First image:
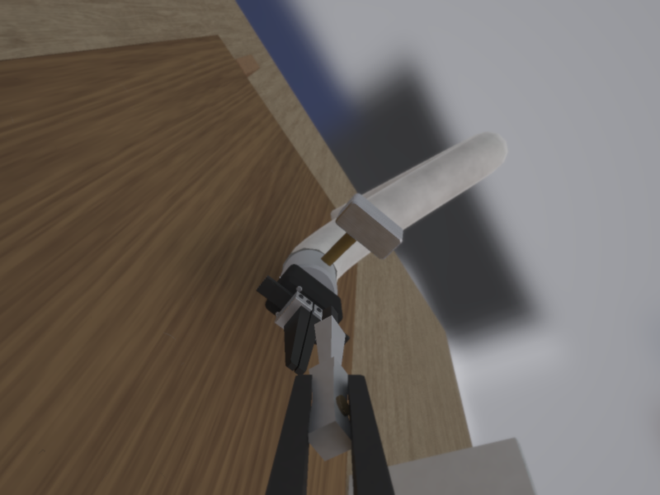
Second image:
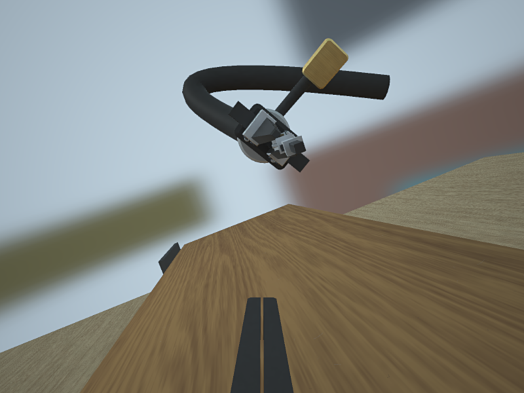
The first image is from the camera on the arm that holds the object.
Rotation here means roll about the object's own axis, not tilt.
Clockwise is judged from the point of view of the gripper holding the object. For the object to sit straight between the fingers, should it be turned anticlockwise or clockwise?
Clockwise
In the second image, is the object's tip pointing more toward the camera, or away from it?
Toward
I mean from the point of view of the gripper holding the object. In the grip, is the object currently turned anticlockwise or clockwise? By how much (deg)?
Anticlockwise, 32 deg
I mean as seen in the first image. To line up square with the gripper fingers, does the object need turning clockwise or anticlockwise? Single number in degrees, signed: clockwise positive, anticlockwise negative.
32
